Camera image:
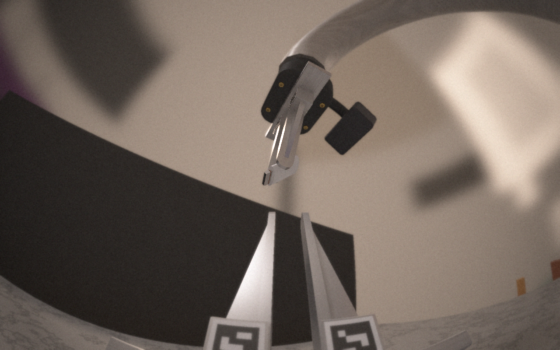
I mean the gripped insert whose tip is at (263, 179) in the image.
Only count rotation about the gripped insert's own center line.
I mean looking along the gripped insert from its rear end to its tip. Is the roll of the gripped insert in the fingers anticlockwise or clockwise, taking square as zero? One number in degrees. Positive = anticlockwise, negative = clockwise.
-18.7
